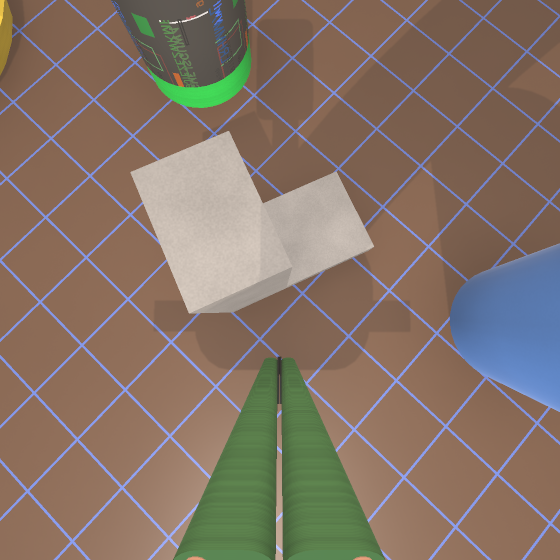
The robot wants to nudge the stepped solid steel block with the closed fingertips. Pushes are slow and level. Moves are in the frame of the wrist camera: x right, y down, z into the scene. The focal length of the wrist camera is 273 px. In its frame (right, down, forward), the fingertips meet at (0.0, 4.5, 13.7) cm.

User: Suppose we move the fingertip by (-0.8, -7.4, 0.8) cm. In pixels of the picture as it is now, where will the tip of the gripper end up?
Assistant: (263, 226)

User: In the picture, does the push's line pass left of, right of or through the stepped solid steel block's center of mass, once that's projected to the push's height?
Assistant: Right of it

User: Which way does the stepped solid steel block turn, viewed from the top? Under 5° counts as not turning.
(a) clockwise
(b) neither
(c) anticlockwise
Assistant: c

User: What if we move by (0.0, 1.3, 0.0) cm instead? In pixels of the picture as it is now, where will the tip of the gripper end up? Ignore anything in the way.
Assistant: (279, 394)
